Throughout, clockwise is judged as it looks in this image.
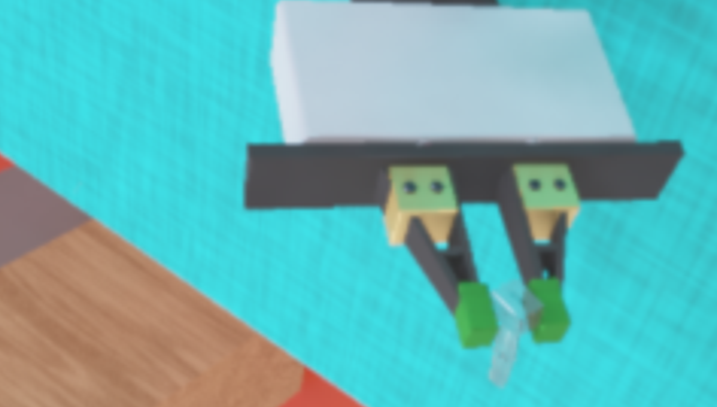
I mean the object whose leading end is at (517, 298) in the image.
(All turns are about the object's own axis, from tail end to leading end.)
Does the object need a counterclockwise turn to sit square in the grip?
No
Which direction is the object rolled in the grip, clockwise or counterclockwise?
Counterclockwise
